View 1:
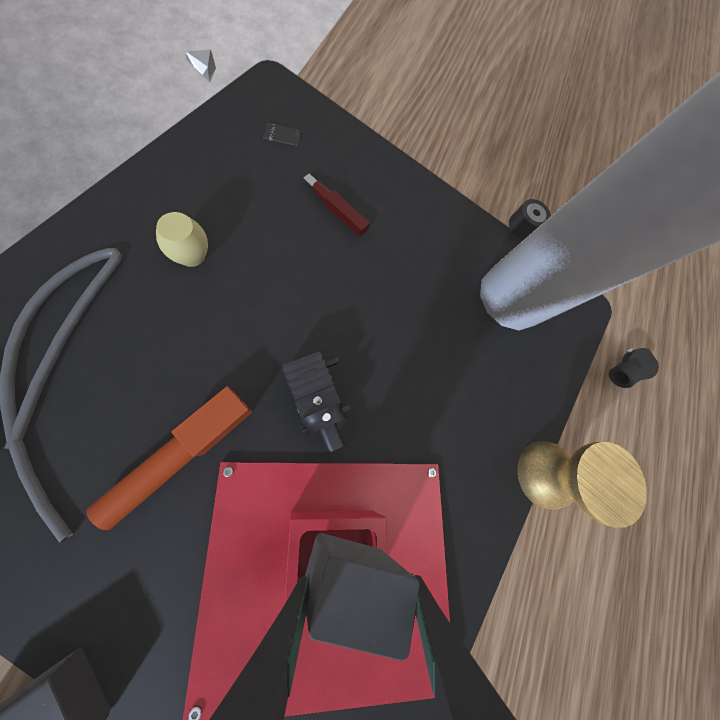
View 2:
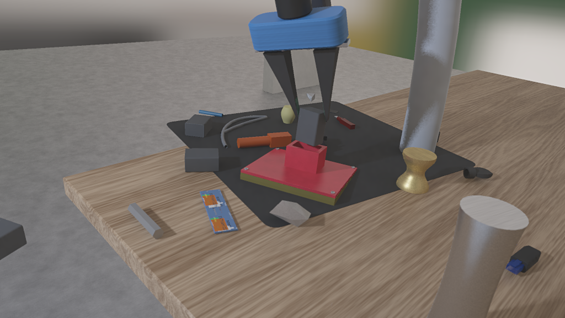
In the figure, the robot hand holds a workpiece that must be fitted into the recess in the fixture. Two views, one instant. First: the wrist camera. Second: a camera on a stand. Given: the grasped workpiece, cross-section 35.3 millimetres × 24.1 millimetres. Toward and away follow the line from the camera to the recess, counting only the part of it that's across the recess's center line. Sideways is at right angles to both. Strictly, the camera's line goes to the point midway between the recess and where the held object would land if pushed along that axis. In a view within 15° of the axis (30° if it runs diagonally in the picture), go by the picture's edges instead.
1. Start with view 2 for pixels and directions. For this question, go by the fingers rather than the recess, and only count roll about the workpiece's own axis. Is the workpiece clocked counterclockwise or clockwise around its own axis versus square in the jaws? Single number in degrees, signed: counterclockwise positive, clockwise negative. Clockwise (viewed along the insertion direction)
-15.5
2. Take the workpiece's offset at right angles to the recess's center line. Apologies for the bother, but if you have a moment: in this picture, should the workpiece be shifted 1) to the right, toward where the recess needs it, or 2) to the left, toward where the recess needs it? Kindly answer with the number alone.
2
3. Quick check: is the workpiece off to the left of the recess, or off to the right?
It's off to the right.
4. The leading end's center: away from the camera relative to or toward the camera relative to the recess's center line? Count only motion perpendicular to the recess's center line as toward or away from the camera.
Toward
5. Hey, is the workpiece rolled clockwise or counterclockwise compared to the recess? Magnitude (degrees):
Clockwise, 14.7°
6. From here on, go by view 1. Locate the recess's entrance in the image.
(338, 562)
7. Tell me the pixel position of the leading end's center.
(344, 568)
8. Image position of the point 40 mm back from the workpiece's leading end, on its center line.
(361, 598)
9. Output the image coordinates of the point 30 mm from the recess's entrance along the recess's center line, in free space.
(347, 581)
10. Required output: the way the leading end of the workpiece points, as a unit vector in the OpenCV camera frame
[-0.20, 0.34, 0.92]
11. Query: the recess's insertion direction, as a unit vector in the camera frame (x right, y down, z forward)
[-0.18, 0.34, 0.92]
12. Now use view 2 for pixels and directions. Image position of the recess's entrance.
(307, 146)
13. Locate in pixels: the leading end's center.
(308, 141)
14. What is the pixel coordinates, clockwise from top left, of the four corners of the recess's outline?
(291, 145), (298, 140), (322, 146), (316, 151)
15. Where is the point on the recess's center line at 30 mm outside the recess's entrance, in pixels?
(309, 126)
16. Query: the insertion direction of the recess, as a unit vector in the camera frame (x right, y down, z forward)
[-0.11, 0.93, 0.35]
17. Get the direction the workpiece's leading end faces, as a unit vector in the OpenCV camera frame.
[-0.13, 0.93, 0.35]
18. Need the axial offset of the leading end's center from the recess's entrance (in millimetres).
7.6 mm
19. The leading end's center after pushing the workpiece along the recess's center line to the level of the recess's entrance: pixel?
(308, 146)
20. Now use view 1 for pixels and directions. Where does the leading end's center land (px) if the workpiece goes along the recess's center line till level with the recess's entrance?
(342, 564)
